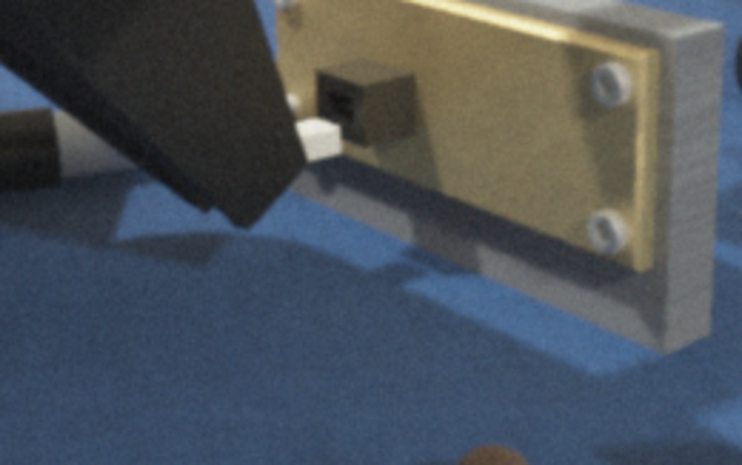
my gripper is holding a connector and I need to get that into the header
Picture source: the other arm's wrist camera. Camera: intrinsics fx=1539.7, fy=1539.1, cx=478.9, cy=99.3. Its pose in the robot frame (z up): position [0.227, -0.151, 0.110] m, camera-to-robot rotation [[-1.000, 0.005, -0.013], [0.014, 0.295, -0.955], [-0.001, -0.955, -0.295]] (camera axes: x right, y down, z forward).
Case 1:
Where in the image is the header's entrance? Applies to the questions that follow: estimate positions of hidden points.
(339, 108)
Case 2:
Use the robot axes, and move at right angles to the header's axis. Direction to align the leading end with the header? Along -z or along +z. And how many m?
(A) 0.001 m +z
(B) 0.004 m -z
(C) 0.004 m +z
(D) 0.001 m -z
C
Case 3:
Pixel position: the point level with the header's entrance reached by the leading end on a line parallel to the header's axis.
(339, 132)
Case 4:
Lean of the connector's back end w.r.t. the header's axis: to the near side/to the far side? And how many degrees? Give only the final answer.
1.3° to the far side
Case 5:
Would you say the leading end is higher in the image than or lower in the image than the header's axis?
lower
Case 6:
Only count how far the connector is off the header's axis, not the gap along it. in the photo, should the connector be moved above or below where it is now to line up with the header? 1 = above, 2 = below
1
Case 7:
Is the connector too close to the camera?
No.
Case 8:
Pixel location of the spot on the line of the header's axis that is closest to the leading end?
(328, 111)
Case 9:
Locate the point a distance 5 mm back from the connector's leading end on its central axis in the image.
(305, 141)
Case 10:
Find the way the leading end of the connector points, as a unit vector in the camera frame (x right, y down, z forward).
[0.75, -0.19, 0.63]
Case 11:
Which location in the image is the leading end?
(329, 135)
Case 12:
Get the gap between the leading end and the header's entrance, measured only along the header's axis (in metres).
0.002
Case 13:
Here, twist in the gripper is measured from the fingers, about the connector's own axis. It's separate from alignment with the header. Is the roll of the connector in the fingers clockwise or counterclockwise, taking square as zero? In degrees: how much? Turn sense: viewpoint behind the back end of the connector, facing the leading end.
Can't tell exactly from this view: probably between 24.0° clockwise and 5.0° counterclockwise. A closer look or another angle would help.
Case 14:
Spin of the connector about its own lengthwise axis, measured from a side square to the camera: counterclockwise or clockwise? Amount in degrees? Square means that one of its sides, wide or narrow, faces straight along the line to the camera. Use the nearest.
Can't tell exactly from this view: somewhere between 28.0° clockwise and 1.0° counterclockwise. A closer look or another angle would help.
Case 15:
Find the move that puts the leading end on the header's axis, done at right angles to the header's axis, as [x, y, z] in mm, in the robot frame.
[-0.1, 0.1, 4.4]
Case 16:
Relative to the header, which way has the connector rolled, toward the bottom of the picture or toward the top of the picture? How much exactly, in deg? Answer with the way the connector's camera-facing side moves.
Can't tell exactly from this view: probably between 8.0° up and 21.0° down. A closer look or another angle would help.
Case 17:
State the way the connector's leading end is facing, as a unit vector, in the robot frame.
[-0.76, -0.65, 0.00]
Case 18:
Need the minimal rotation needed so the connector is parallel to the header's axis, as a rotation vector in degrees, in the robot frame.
[0, 0, 1]
